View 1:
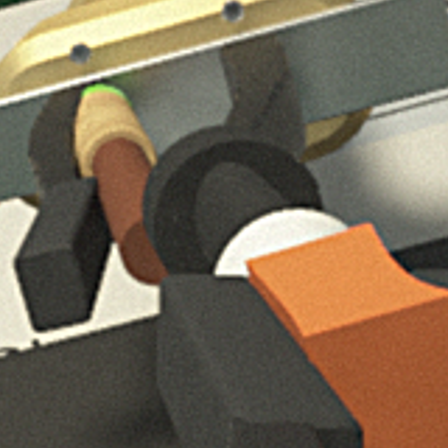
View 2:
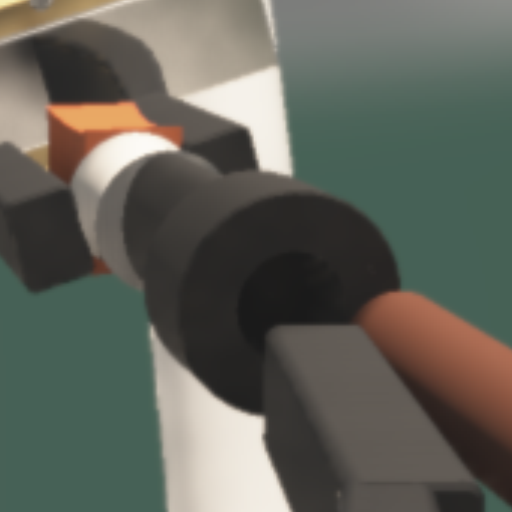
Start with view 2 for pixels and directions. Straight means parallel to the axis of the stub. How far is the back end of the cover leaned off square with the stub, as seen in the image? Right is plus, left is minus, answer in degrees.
-2°

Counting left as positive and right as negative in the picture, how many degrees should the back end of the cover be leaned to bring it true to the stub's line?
-2°

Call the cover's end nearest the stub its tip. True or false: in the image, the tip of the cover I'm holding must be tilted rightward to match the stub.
False

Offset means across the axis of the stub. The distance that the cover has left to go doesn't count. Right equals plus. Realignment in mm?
10.2 mm

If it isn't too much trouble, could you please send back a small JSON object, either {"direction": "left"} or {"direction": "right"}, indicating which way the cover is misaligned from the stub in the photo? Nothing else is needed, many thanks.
{"direction": "left"}

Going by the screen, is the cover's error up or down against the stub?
The error is up on the screen.

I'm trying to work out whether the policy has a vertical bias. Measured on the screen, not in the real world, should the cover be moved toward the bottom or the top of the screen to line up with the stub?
Bottom

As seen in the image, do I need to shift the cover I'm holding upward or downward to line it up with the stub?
downward
